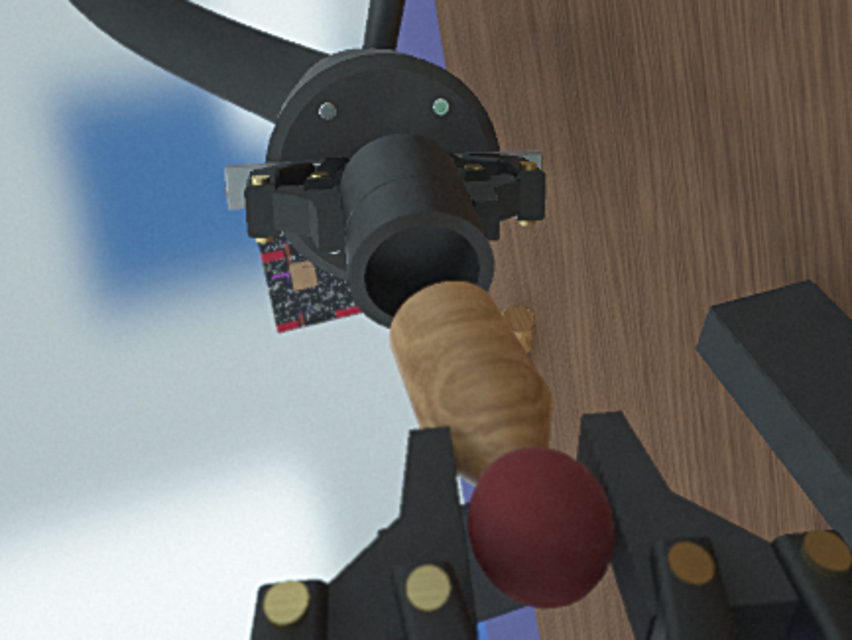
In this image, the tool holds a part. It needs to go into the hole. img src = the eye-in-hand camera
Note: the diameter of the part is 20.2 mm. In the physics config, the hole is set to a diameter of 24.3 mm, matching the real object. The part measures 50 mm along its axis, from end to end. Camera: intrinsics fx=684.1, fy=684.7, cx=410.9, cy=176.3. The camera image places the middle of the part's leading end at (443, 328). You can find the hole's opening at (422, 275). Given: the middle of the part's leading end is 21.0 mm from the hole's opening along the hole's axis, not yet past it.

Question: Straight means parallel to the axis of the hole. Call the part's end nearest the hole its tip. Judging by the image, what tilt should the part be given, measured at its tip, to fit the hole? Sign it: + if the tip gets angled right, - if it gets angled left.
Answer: 7°
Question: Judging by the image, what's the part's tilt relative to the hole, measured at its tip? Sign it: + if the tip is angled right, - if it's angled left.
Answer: -7°
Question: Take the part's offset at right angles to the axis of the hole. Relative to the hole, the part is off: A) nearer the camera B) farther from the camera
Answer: A
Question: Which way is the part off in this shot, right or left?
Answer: It's off to the right.
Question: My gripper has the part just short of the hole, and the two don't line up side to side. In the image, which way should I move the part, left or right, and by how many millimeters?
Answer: Left, 1.4 mm
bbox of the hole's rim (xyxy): [364, 225, 479, 321]
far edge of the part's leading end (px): (454, 367)
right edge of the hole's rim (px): (478, 260)
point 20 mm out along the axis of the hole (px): (439, 340)
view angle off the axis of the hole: 37 deg
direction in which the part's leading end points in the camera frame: [-0.25, -0.41, 0.88]
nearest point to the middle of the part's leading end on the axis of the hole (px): (440, 344)
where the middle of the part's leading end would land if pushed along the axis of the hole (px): (425, 260)
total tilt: 8 deg
